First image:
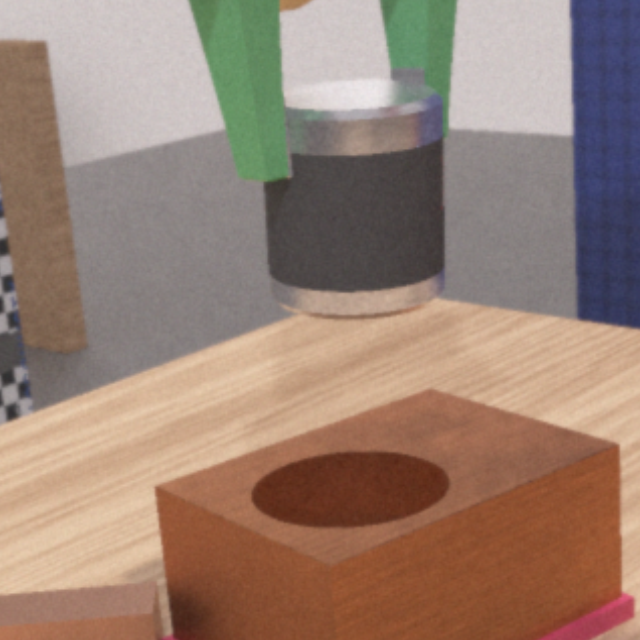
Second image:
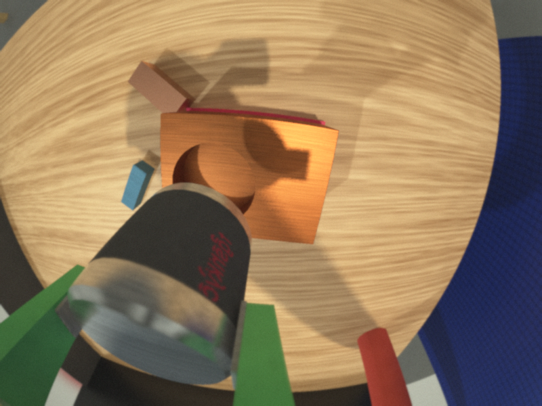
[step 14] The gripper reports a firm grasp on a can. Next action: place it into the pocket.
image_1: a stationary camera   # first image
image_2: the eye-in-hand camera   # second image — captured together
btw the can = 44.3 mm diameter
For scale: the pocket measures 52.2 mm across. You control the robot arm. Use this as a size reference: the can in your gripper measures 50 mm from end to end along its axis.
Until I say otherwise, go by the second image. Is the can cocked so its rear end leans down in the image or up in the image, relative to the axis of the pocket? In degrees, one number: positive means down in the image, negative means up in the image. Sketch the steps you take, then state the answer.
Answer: Leading end at (196, 233)
50 mm back along its center line: (142, 353)
If it were straight, that would be at (138, 348)
The difference has a component of 6.8 px down in the image
At about 2.65 px/mm, that's 6.8 / 2.65 = 2.6 mm
Its rear end leans asin(2.6 / 50) = 3° that way, so its leading end points up in the image
Answer: 3

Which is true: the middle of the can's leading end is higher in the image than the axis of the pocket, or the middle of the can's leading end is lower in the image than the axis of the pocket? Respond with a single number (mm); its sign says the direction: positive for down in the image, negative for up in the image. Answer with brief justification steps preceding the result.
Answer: Leading end at (196, 233), pocket at (211, 186)
Gap along the axis ≈ 50.3 mm
Pushed straight in, it lands at (223, 187)
Its miss has a component of 1.6 px down in the image
Scale that way ≈ 1.59 px/mm
Offset = 1.6 / 1.59 = 1.0 mm
Answer: 1.0
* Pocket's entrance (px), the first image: (350, 487)
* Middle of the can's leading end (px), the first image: (357, 295)
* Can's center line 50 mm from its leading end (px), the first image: (350, 96)
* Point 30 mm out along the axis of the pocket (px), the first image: (341, 378)
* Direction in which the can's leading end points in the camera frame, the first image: [0.05, 0.93, 0.36]
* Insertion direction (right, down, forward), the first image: [0.08, 0.94, 0.33]
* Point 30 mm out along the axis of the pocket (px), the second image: (195, 208)
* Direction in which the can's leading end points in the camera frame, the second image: [0.02, -0.46, 0.89]
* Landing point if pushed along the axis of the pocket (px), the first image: (370, 479)

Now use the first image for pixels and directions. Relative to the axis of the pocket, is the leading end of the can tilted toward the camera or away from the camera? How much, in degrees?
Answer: Away, 2°

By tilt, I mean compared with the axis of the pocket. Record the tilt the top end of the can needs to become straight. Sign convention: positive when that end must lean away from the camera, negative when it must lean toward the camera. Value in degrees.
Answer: 2°
